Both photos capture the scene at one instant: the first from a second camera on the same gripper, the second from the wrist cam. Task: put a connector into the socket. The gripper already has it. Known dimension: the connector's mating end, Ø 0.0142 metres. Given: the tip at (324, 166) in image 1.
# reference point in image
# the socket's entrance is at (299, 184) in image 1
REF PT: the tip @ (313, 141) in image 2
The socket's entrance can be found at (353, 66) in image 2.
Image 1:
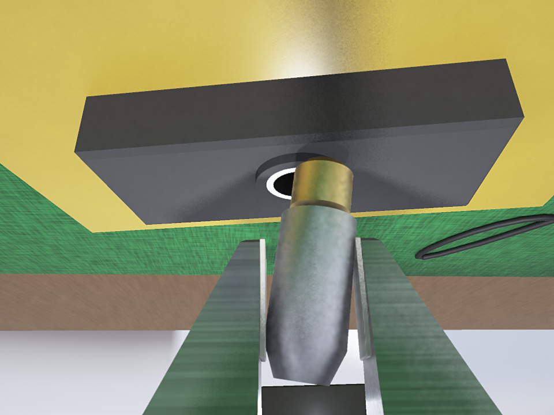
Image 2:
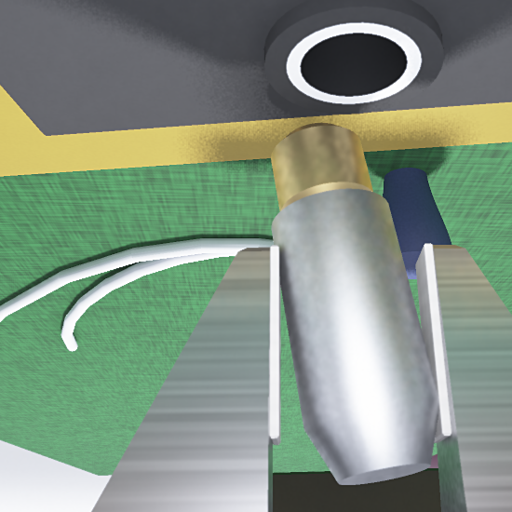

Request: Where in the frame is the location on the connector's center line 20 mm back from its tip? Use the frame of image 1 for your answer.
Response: (316, 244)
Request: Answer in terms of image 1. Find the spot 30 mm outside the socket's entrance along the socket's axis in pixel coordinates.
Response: (304, 290)
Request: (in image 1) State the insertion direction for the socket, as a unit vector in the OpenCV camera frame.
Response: [-0.01, -0.90, 0.43]
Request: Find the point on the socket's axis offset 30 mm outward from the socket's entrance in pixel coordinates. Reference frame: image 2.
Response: (365, 272)
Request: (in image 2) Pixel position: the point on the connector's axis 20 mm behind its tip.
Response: (338, 257)
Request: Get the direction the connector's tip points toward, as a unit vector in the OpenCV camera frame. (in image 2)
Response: [-0.16, -0.86, 0.49]
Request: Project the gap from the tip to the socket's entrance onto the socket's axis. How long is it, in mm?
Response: 3.2 mm
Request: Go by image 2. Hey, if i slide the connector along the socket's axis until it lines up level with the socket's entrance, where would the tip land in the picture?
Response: (313, 124)
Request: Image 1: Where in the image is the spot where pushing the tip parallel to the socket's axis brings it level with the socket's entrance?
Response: (323, 155)
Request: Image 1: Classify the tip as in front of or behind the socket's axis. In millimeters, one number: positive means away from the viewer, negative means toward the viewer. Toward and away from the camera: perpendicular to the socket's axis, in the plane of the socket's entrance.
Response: -14.5
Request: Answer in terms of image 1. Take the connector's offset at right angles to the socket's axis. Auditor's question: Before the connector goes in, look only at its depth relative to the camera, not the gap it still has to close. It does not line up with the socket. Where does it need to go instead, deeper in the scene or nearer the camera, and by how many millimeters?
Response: Deeper in the scene, 14.5 mm
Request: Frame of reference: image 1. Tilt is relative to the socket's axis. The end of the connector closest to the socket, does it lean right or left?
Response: It leans right.
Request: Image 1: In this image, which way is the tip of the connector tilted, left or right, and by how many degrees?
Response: Right, 9 degrees
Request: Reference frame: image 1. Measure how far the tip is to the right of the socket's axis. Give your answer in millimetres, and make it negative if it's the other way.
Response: 6.7
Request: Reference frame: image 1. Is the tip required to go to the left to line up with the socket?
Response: yes
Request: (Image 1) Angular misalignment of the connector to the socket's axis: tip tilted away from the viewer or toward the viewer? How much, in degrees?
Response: 4 degrees toward
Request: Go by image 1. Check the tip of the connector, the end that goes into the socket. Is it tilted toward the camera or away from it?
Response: Toward the camera
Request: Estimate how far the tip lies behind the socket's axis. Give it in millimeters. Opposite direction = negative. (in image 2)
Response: 14.7
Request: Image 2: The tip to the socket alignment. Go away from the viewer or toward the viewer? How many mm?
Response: 14.7 mm toward
